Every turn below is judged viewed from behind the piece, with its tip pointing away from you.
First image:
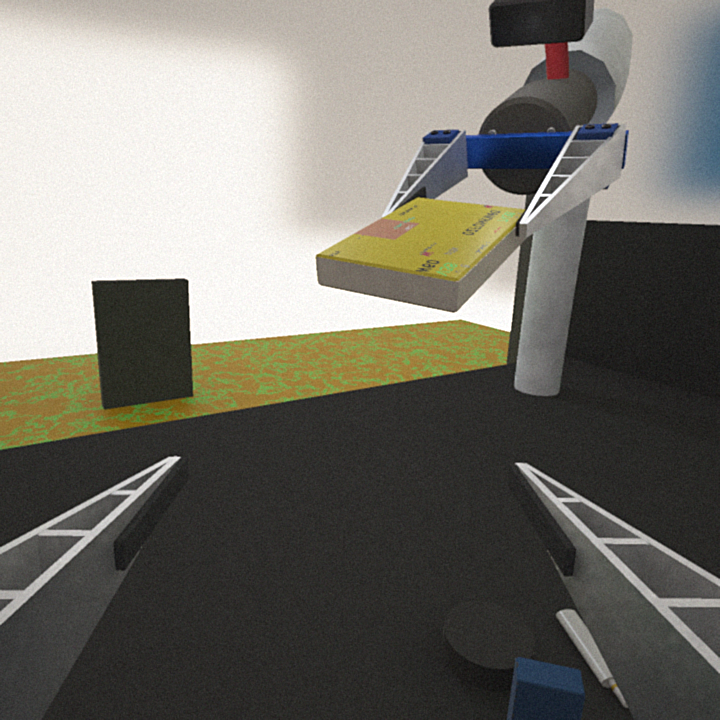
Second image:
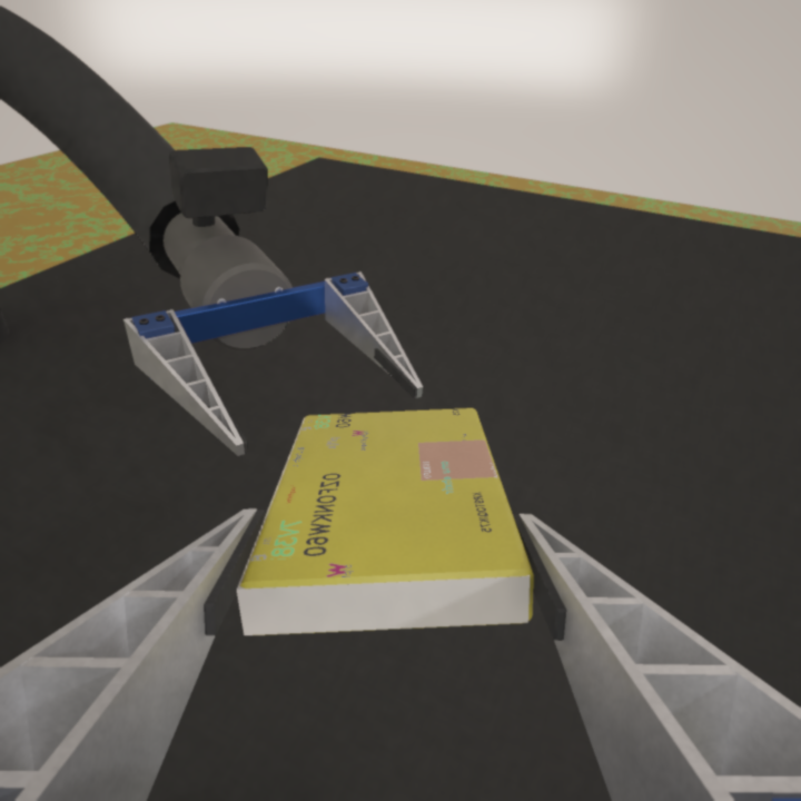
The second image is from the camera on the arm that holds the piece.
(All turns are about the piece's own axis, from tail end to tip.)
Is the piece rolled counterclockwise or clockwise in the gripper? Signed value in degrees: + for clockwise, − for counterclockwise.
-4

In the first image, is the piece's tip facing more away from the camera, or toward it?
toward
